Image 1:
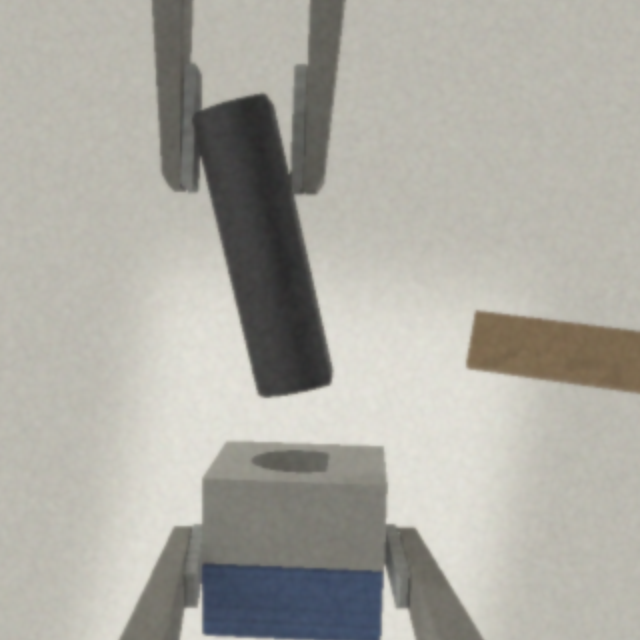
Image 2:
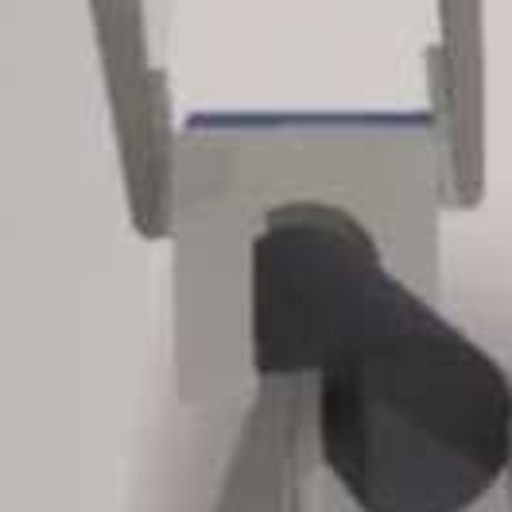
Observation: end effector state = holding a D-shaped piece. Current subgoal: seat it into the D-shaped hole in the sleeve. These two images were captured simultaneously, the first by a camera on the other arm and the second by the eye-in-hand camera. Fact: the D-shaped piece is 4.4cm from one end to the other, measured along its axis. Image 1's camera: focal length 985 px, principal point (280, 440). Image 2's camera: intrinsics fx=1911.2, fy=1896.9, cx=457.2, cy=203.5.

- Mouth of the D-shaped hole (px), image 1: (299, 460)
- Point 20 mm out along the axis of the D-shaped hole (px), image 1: (302, 338)

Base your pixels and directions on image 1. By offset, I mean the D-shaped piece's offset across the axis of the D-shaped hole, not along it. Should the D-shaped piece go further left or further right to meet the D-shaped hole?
left

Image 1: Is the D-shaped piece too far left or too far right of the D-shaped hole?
right
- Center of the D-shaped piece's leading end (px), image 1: (305, 384)
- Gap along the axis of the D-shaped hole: 1.26 cm
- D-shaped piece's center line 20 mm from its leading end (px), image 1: (277, 261)
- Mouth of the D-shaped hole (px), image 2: (306, 274)
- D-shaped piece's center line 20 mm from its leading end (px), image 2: (345, 352)
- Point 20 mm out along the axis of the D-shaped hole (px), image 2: (301, 322)
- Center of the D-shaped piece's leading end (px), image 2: (296, 301)
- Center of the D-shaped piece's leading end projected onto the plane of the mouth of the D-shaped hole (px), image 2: (299, 272)
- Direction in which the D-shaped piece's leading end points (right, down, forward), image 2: [-0.30, -0.18, 0.94]
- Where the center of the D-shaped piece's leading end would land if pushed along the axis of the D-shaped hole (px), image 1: (303, 461)

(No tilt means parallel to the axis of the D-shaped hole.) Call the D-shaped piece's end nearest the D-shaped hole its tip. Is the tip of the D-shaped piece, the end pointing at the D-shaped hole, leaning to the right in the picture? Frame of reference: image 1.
Yes

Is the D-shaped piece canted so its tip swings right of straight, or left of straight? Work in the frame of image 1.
Right
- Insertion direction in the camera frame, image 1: [-0.02, 0.98, 0.21]
